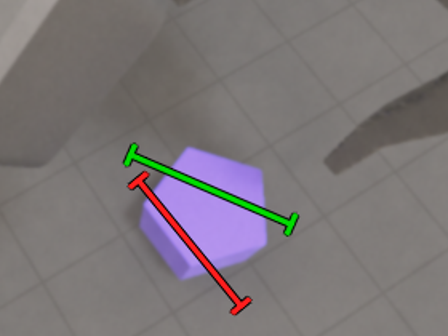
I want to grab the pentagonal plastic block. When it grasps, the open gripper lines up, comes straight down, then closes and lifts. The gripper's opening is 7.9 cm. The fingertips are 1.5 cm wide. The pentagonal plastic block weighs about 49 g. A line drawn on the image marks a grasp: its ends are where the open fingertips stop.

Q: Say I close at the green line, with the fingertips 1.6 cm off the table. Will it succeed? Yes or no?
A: Yes
